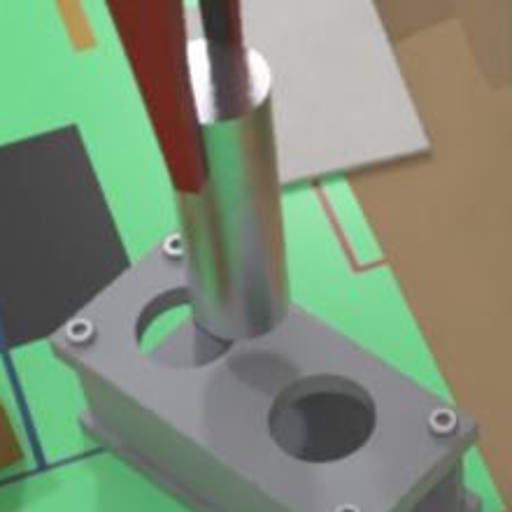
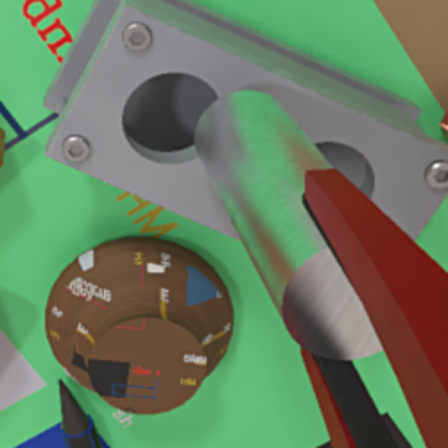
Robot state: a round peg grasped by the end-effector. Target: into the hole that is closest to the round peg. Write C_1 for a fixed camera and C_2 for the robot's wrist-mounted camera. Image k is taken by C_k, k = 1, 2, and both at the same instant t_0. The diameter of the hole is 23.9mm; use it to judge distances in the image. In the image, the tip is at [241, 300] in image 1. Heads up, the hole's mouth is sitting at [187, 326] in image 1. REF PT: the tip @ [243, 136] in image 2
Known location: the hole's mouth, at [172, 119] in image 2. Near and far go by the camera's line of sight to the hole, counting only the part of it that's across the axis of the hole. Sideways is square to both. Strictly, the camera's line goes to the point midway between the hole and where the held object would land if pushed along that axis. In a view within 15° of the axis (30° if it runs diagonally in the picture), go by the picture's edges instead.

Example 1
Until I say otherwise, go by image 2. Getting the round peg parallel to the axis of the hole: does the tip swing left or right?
Right
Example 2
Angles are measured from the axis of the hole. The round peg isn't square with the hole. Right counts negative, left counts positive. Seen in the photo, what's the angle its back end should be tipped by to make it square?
3°
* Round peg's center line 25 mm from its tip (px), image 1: [230, 224]
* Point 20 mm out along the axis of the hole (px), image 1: [172, 269]
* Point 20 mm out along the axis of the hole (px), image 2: [185, 156]
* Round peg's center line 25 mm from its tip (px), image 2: [276, 186]
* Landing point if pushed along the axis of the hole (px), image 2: [233, 115]
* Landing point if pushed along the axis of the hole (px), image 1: [248, 333]
